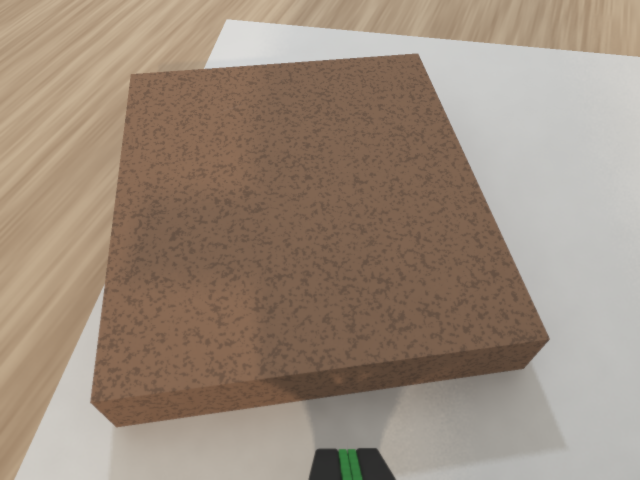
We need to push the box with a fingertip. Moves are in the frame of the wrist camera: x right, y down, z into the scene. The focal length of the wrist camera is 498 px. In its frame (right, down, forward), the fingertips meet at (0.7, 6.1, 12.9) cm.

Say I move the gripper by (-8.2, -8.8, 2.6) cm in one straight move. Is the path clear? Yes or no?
No

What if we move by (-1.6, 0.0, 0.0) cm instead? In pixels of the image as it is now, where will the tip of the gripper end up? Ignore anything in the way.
(285, 475)
